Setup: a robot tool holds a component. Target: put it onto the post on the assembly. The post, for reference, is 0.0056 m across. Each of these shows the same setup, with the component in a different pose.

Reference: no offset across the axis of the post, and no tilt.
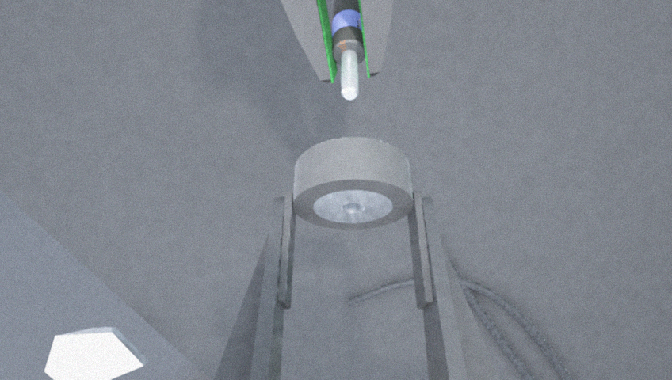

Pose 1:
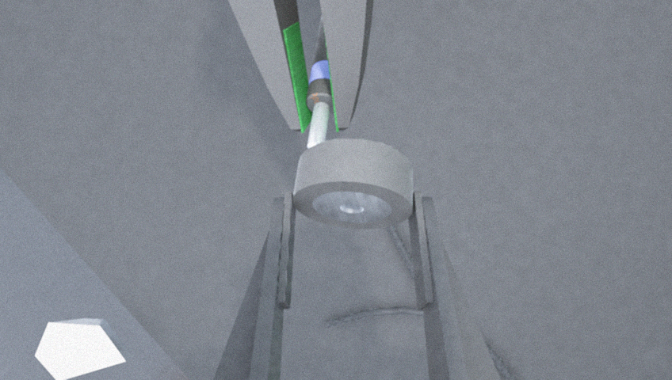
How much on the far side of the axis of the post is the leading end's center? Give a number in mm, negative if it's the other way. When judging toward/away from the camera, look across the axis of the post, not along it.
-11
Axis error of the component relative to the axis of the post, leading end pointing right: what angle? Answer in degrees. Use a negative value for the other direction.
-1
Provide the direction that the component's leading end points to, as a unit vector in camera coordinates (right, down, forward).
[0.10, -0.90, 0.43]

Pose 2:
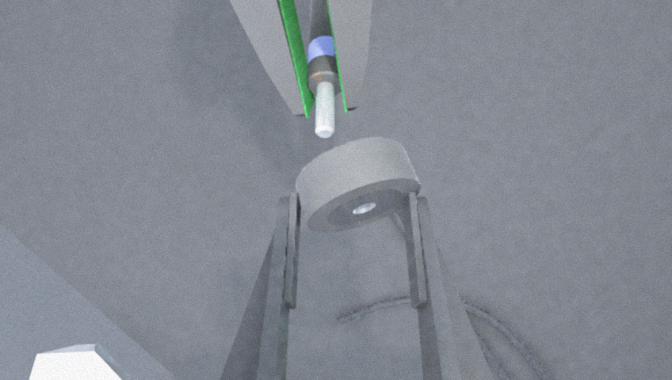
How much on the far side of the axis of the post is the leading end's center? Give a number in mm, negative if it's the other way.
1
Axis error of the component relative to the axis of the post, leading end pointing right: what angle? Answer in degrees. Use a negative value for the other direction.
-18
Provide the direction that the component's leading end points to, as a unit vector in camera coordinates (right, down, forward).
[-0.30, -0.87, 0.38]

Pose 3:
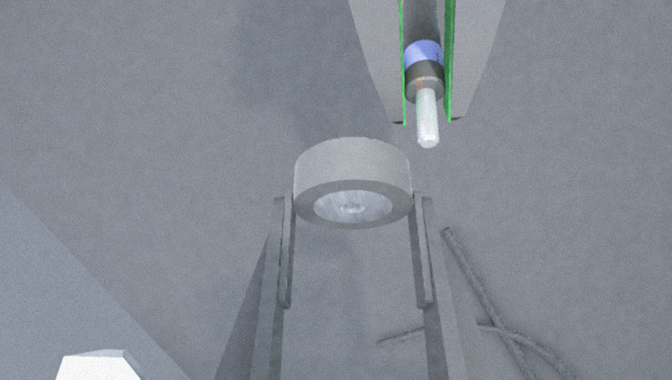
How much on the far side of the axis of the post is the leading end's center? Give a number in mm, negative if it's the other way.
6
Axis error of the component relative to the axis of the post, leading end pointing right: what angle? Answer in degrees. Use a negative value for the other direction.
-4
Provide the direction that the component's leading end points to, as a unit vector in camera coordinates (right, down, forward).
[0.00, -0.89, 0.46]

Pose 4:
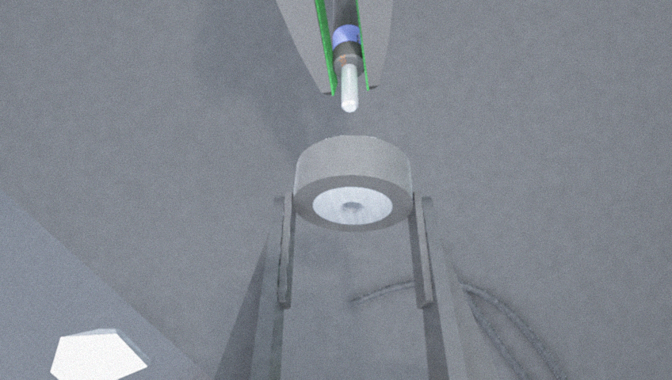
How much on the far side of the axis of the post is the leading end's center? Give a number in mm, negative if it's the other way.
-5
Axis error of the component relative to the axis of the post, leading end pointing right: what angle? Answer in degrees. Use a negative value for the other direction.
2
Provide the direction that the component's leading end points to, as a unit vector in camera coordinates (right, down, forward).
[0.04, -0.86, 0.51]

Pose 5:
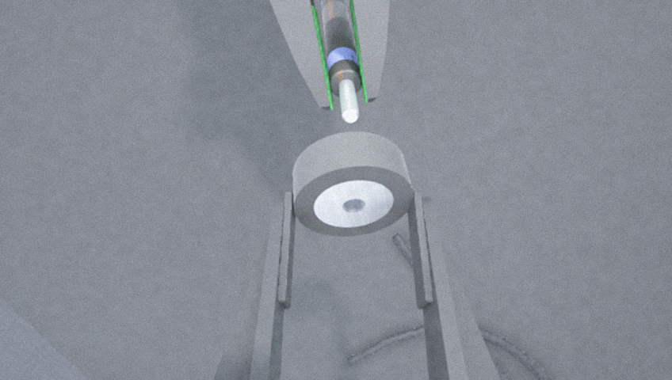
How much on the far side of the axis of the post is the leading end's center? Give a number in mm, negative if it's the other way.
0
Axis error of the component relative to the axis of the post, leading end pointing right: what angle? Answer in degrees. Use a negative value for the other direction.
-1
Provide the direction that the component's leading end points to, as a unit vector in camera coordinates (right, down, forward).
[-0.09, -0.79, 0.61]

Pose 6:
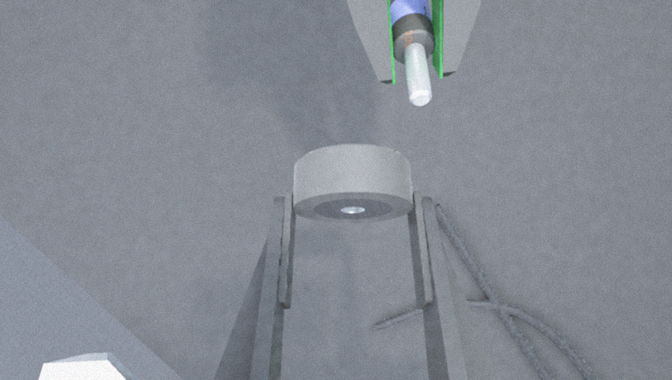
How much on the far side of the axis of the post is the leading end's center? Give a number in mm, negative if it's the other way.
14
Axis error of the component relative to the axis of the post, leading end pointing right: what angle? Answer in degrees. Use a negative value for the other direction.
1
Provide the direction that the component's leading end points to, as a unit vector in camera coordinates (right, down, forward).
[-0.01, -0.95, 0.31]

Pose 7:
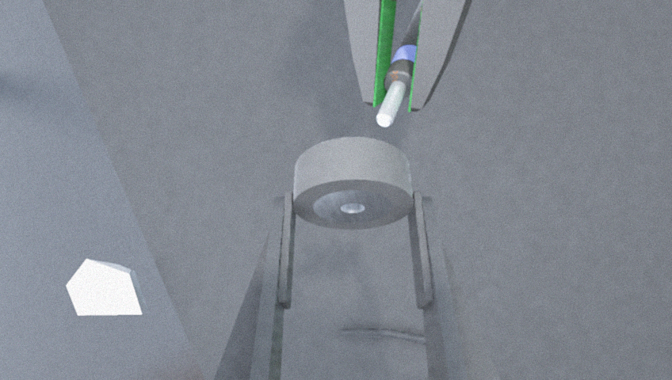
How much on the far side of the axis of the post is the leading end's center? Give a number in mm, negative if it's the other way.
-3
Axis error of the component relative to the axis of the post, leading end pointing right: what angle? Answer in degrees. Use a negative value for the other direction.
-22
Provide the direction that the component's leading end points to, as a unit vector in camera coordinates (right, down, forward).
[0.00, -0.89, 0.46]
